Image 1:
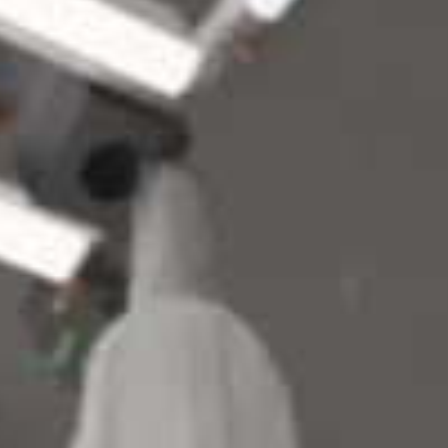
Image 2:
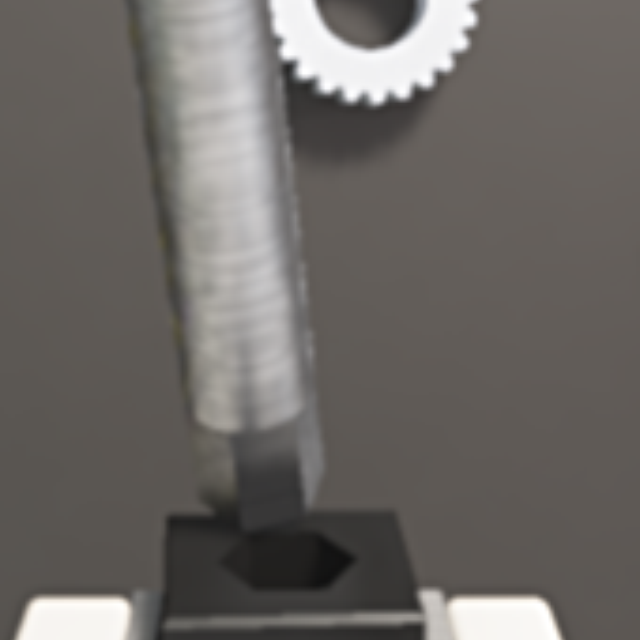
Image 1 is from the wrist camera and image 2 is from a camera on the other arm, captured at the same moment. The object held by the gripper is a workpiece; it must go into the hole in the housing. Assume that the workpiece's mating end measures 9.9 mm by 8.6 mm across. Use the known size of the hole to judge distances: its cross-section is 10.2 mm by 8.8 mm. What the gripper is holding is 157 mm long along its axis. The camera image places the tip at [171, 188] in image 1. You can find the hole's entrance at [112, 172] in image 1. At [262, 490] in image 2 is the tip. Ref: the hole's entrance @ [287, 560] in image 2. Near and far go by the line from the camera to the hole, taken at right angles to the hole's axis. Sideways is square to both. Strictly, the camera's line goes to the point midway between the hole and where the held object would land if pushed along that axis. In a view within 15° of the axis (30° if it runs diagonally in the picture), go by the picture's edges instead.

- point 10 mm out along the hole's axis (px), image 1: [128, 206]
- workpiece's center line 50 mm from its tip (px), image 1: [175, 293]
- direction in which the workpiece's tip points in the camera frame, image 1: [0.02, -0.02, 1.00]
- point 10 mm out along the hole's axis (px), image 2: [288, 424]
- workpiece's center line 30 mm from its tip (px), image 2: [218, 155]
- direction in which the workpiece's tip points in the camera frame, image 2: [0.10, 0.92, 0.37]
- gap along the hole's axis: 1.5 mm
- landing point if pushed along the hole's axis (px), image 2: [262, 510]
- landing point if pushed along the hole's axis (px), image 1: [169, 183]

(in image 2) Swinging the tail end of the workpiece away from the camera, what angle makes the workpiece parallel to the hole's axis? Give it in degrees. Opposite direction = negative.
18

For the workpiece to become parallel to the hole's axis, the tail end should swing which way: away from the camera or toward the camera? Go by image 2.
away

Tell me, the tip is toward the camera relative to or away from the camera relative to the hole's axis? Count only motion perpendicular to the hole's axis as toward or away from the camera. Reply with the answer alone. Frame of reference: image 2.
away

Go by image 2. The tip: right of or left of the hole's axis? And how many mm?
left, 1.9 mm

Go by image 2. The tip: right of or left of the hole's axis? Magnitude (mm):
left, 1.9 mm

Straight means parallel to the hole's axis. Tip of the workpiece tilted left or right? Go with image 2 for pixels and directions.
Right

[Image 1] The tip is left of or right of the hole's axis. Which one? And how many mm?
right, 6.3 mm

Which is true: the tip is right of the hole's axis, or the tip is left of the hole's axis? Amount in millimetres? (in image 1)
right, 6.3 mm

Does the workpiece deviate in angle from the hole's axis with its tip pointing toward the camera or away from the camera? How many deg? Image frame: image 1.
away, 18 deg

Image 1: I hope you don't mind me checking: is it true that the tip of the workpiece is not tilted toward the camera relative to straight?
Yes
